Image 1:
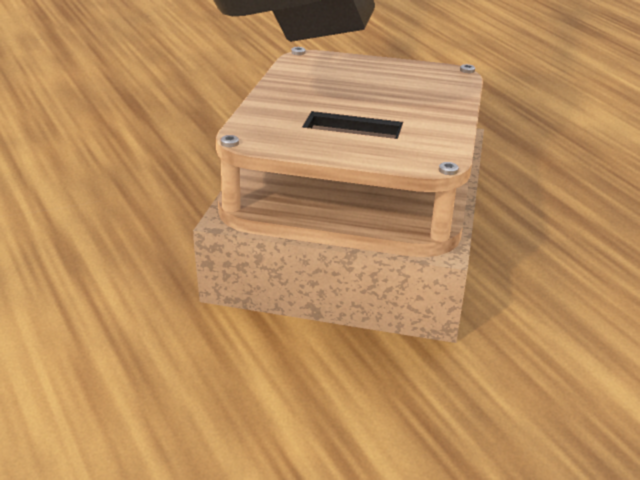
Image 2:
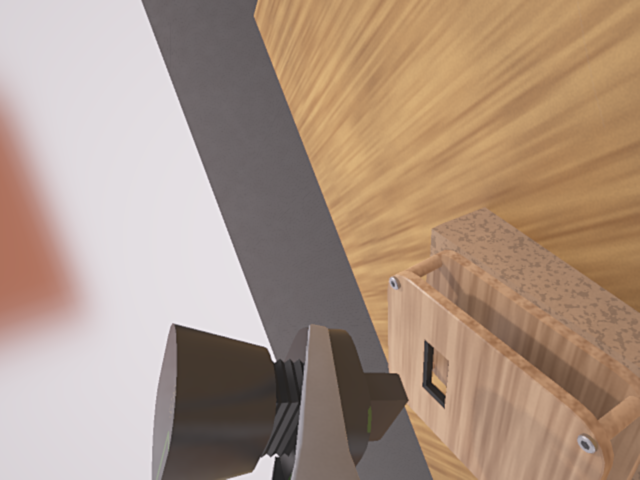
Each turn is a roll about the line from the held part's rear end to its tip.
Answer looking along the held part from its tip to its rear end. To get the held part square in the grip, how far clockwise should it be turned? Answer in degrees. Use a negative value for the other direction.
17
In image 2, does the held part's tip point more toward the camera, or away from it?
away
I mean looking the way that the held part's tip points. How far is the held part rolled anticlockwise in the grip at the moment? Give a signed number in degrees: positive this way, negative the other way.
-17
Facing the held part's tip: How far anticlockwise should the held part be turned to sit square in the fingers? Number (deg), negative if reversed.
-17
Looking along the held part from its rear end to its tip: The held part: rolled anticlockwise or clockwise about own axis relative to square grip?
clockwise
